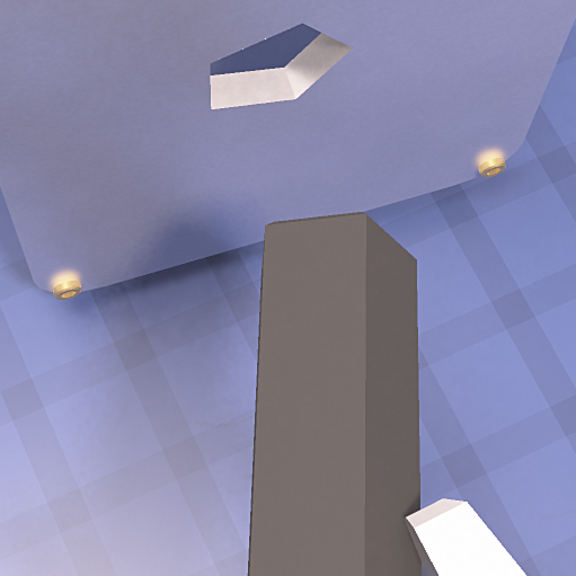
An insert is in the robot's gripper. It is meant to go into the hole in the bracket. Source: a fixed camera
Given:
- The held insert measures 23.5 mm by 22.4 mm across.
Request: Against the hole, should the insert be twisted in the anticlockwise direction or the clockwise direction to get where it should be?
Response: anticlockwise

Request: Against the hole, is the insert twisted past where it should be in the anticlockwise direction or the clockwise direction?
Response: clockwise

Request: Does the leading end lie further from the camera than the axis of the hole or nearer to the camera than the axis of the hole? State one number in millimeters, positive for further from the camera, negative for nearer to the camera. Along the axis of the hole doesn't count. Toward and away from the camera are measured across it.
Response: 0

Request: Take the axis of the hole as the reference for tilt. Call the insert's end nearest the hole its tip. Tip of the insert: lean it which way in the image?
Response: Left

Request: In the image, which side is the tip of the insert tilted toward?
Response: Right

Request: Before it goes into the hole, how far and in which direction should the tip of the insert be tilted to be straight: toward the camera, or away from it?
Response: 13° toward the camera

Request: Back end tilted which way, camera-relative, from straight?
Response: Toward the camera.

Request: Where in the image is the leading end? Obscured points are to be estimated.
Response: (332, 247)

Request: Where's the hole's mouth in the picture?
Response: (274, 69)

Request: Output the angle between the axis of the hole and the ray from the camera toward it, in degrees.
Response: 64

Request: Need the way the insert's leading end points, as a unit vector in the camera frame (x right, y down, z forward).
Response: [0.05, -0.86, 0.51]

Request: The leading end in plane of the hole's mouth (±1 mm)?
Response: No

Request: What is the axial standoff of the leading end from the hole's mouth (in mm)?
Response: 30

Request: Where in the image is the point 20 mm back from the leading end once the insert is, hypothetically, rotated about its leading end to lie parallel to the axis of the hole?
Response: (377, 373)

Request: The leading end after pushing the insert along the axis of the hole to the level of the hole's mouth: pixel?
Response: (268, 70)
